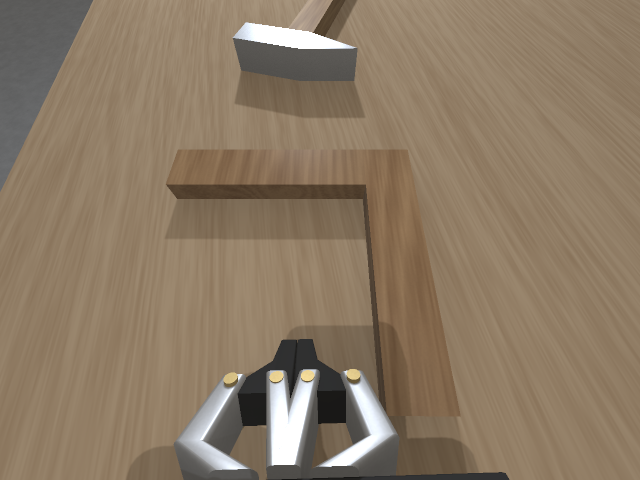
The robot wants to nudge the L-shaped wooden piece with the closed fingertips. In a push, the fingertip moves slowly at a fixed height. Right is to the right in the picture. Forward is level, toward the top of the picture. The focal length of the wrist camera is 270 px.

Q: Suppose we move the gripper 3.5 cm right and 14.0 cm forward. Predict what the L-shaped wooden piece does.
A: It slides along with almost no turn.

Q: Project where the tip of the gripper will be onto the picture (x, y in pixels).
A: [358, 124]

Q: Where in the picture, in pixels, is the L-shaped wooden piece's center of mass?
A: [333, 215]

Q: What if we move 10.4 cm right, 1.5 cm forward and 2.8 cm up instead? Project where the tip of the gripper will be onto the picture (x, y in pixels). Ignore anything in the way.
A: [592, 299]

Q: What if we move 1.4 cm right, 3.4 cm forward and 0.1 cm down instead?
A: [329, 277]
